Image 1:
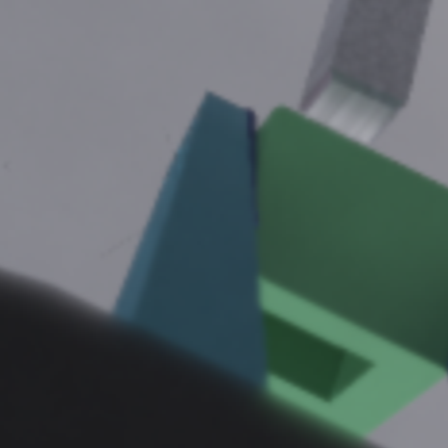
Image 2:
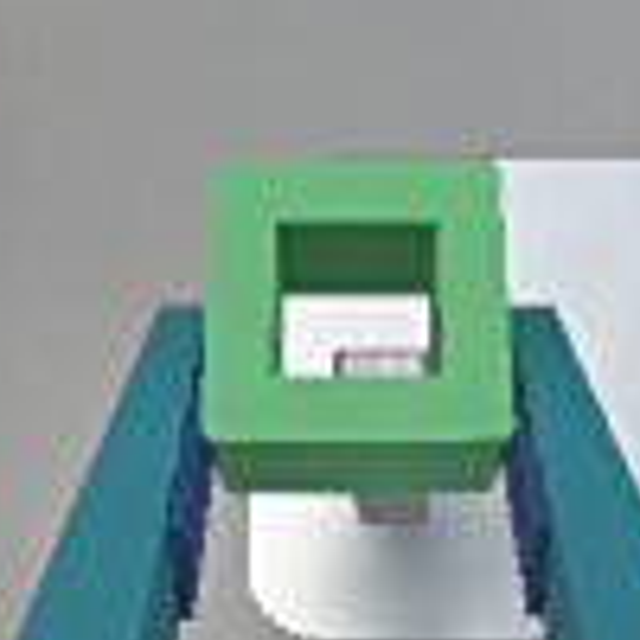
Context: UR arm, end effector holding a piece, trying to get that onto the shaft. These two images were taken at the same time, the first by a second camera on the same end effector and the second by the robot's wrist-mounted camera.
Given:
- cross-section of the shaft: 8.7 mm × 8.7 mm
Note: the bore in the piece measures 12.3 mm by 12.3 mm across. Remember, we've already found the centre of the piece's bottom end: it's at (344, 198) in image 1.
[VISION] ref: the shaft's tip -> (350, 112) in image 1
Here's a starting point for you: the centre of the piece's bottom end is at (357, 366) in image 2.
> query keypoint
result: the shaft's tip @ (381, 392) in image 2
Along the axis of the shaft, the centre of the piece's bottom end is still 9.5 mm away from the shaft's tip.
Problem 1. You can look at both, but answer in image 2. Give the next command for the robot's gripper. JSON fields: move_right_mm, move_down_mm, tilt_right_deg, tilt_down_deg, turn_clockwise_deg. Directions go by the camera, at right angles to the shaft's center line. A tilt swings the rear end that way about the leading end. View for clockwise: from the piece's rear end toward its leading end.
{"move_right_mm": 1.7, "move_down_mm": 0.2, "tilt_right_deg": -2, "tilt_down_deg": 6, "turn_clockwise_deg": 1}
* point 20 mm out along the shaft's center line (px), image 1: (303, 285)
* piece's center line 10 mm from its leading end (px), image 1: (313, 291)
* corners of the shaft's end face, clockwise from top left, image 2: (342, 354), (420, 354), (420, 431), (341, 431)
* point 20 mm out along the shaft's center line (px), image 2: (373, 337)
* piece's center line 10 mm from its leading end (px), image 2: (357, 325)
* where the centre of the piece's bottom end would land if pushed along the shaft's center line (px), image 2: (362, 390)
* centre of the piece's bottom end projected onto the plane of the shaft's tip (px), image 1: (364, 120)
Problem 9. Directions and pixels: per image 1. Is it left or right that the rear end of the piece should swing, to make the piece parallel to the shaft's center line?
right
